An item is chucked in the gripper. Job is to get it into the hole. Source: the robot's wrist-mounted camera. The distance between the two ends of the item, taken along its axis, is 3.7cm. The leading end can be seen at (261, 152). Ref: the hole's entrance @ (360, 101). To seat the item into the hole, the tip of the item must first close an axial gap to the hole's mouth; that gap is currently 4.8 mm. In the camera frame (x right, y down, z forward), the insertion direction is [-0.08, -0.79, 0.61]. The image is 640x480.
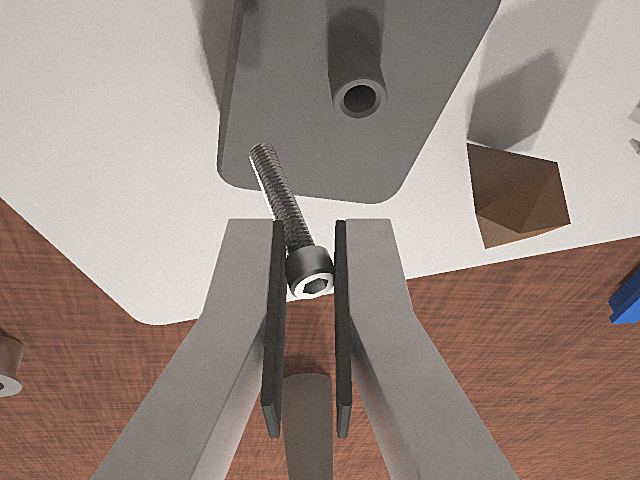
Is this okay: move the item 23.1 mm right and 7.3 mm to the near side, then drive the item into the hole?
No. Swing the item's rear end 14.6° left and 2.0° to the near side, pivoting on its leading end. Then make that move, and guide it straight in.
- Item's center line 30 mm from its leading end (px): (302, 254)
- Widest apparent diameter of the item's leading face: 26 px
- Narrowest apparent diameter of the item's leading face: 19 px
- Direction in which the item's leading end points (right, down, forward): [-0.33, -0.76, 0.57]
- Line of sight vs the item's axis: 43.9°
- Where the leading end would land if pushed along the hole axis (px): (261, 138)
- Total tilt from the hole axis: 14.8°
